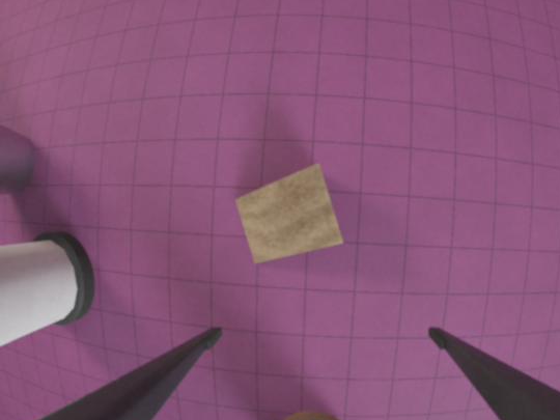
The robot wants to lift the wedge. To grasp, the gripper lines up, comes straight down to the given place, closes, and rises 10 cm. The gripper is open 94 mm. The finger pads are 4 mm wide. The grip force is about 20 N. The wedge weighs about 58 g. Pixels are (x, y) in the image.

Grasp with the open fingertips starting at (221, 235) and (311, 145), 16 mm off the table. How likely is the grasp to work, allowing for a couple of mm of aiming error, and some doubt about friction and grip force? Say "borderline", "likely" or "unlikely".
unlikely
